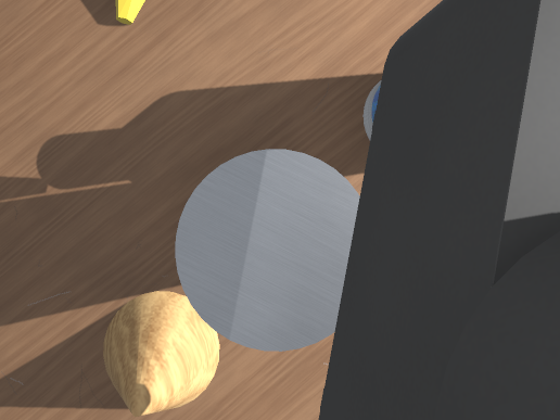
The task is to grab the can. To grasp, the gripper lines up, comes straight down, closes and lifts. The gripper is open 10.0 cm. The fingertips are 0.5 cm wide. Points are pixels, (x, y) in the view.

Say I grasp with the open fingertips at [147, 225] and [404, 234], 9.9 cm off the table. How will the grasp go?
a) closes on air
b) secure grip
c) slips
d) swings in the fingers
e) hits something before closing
b
